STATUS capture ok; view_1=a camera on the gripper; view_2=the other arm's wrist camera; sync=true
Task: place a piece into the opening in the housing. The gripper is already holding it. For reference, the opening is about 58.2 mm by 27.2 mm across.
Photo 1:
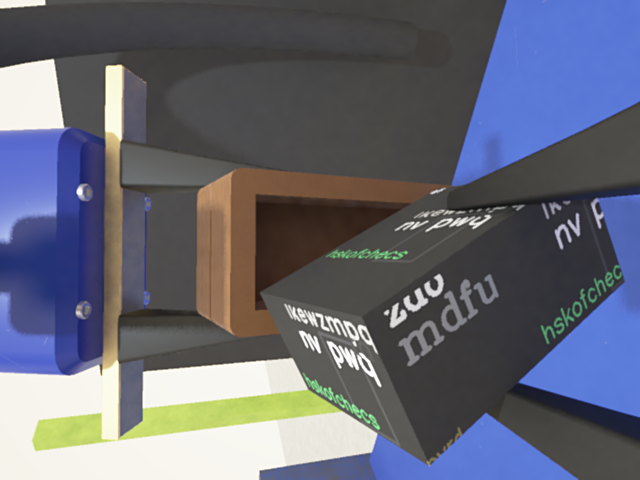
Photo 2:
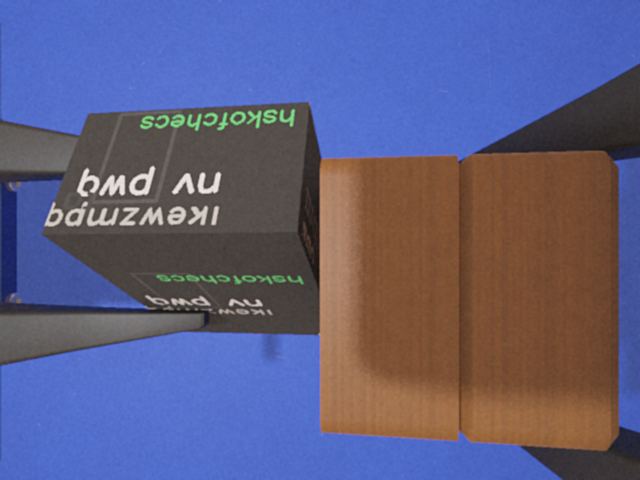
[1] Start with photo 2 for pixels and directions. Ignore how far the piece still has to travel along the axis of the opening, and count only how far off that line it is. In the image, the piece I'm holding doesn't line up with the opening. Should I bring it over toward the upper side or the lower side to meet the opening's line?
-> lower
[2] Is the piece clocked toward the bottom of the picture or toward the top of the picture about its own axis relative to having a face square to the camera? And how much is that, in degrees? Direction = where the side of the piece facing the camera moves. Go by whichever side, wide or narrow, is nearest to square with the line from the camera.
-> Up, 27 degrees
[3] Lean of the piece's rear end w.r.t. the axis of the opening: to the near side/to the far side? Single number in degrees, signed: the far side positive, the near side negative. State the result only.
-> 0
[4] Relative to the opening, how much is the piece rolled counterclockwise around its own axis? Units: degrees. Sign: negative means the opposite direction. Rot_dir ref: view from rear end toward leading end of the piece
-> 27
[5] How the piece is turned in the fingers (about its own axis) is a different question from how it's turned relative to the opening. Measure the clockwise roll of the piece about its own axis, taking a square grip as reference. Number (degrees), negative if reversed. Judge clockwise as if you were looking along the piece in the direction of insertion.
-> -27
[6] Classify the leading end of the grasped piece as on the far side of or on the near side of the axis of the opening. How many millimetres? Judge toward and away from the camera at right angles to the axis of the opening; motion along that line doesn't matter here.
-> Far side, 1.6 mm
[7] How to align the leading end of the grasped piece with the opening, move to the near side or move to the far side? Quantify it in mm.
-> Near side, 1.6 mm
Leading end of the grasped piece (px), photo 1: x=376, y=281
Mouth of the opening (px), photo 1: x=361, y=252
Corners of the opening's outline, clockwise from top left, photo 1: x=255, y=193, x=446, y=205, x=446, y=298, x=254, y=310
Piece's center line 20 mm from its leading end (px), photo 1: x=428, y=286
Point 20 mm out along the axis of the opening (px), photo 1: x=409, y=252
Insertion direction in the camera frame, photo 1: [-0.45, 0.02, 0.89]
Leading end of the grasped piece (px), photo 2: x=325, y=241
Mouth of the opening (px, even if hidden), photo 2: x=344, y=276
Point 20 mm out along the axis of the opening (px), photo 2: x=253, y=275
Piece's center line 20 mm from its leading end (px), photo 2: x=237, y=241
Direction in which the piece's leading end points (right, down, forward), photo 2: [0.99, -0.01, -0.15]
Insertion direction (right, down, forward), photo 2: [0.99, 0.00, -0.15]
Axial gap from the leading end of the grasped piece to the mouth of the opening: 4.2 mm
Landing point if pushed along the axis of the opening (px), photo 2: x=345, y=241
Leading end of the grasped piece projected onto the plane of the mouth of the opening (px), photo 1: x=367, y=280
